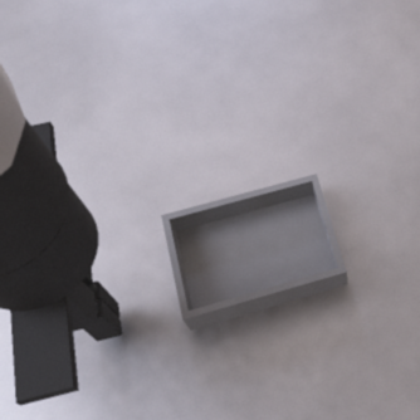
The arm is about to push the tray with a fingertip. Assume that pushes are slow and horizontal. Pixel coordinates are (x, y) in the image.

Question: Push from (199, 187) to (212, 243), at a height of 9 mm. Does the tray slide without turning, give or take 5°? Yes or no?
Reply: No
